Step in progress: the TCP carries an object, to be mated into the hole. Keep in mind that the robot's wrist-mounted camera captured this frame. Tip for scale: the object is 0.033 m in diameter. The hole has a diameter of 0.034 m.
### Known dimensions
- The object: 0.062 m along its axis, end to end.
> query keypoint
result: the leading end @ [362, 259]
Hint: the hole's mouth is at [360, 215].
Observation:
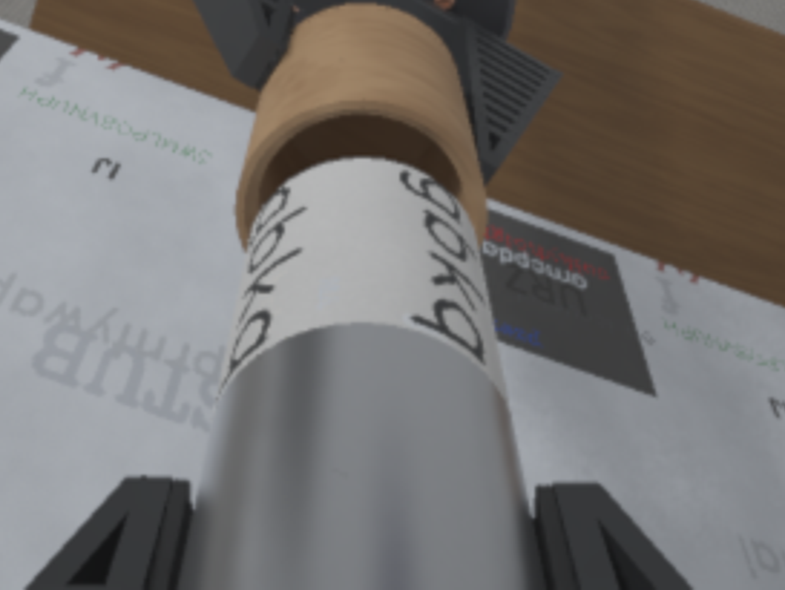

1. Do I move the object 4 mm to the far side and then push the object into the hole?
Yes. It's already straight, so go ahead.
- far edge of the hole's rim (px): [360, 304]
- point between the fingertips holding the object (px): [362, 521]
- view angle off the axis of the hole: 35°
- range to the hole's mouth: 14.6 cm
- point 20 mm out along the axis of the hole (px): [360, 303]

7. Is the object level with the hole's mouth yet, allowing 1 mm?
no
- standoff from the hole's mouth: 16 mm
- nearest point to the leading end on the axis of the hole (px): [360, 281]
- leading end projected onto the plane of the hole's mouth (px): [363, 195]
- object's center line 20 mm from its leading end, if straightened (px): [362, 370]
